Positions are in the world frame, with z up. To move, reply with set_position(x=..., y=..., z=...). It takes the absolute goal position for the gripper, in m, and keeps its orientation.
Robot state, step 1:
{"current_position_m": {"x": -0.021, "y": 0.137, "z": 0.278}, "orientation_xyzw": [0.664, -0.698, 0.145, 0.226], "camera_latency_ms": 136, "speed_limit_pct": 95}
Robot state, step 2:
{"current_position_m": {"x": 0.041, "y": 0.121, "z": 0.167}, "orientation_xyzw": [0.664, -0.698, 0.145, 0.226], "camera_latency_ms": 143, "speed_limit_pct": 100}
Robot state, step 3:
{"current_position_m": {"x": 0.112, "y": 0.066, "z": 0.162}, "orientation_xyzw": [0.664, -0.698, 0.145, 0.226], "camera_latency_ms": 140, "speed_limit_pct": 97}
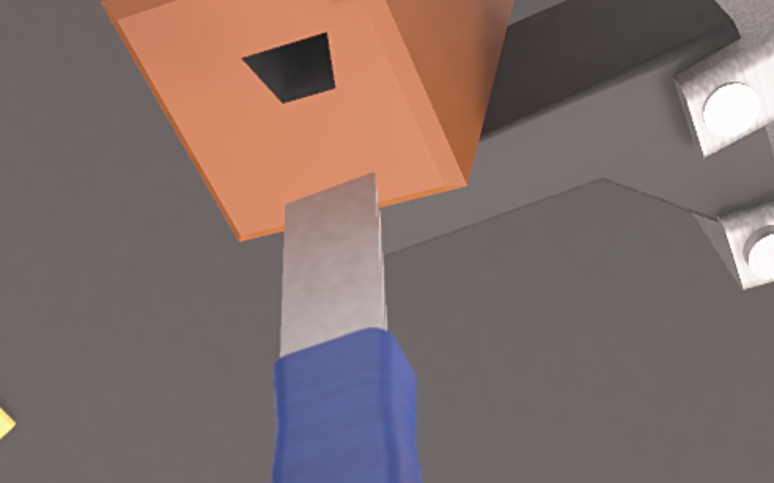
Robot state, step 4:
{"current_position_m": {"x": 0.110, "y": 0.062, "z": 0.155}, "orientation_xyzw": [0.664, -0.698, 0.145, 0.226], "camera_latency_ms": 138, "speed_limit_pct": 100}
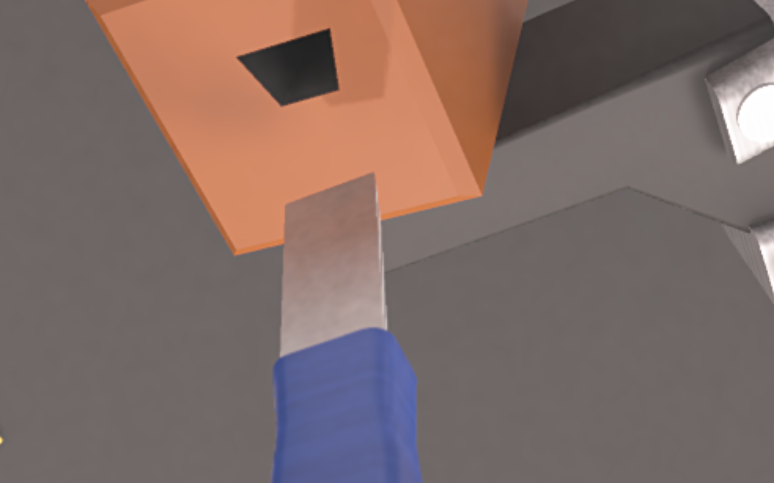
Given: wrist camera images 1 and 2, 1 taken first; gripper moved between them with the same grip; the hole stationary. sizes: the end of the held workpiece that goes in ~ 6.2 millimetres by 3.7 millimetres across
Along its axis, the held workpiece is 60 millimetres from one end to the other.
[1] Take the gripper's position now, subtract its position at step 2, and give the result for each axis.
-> {"x": 0.069, "y": -0.059, "z": -0.012}
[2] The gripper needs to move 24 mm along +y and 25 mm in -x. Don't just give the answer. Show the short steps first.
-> Now at {"x": 0.110, "y": 0.062, "z": 0.155}
Move by {"x": -0.025, "y": 0.024, "z": 0.000}
x: 0.110 - 0.025 = 0.085
y: 0.062 + 0.024 = 0.086
z: 0.155 + 0.000 = 0.155
=> set_position(x=0.085, y=0.086, z=0.155)
